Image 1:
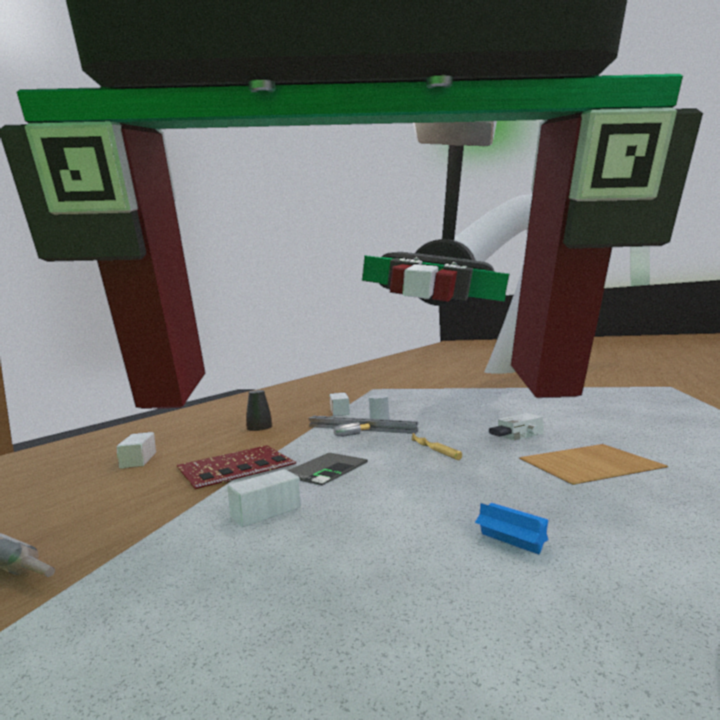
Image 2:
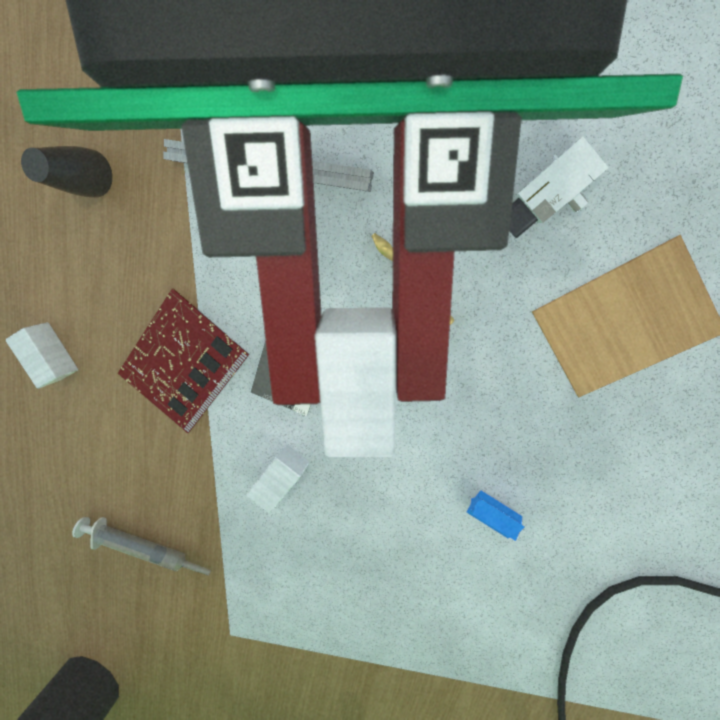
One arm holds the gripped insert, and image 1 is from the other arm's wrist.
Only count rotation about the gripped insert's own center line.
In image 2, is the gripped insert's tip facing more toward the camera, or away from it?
away

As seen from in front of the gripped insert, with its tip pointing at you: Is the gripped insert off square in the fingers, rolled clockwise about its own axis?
no
